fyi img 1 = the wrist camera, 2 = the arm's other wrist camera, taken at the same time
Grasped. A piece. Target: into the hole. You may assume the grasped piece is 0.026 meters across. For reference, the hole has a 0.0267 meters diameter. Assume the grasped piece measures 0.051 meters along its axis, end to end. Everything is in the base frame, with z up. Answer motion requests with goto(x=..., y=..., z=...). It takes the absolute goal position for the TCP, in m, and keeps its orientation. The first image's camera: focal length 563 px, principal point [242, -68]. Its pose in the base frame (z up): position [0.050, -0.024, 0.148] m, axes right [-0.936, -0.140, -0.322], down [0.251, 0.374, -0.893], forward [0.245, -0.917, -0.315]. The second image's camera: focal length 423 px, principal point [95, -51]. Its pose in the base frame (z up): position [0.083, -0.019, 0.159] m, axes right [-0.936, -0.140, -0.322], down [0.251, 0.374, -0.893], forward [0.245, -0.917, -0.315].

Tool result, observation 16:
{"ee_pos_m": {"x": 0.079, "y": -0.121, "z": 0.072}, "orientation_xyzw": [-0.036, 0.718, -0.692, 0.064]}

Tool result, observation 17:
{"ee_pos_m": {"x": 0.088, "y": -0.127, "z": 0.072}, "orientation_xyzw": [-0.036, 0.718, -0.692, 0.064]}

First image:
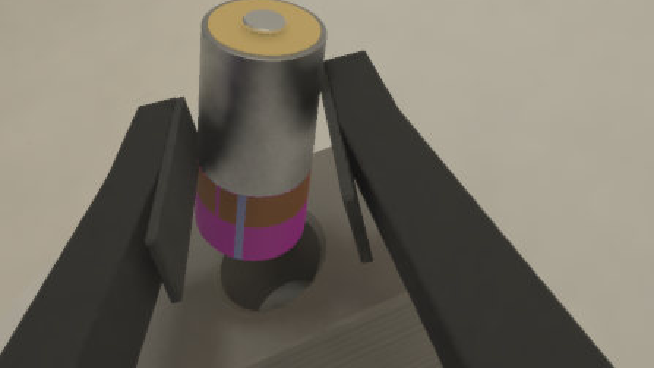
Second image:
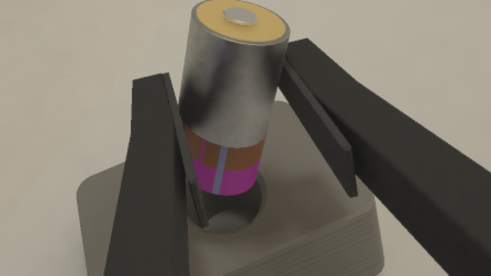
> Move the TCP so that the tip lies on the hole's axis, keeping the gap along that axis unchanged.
goto(x=0.090, y=-0.131, z=0.072)
